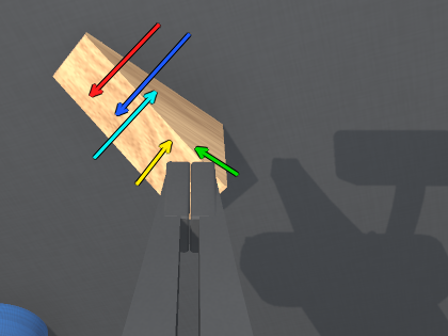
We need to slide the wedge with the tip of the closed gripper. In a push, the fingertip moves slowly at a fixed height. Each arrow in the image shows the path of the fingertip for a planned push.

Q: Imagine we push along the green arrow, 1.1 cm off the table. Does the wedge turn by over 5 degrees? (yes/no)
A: no

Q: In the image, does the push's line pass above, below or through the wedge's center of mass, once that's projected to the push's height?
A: Through it

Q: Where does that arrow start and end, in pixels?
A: From (236, 174) to (197, 148)
